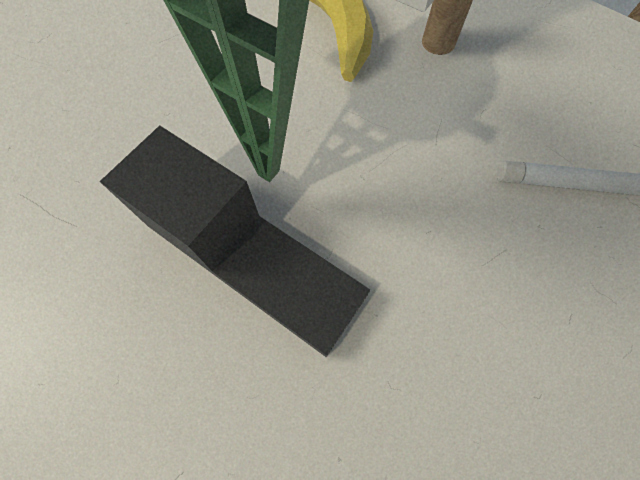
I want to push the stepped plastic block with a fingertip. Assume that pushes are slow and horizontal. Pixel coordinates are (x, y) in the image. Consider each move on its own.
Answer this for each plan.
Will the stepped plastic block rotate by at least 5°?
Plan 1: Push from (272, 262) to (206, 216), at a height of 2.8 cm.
No.
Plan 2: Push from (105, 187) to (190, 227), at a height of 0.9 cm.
No.
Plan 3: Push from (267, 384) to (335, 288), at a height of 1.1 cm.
Yes.
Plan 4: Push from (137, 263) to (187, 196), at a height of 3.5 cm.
Yes.
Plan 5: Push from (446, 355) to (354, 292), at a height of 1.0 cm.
No.
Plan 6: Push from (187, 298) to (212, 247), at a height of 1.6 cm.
No.
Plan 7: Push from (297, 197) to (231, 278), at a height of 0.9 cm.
Yes.
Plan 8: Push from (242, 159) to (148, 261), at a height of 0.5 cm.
Yes.
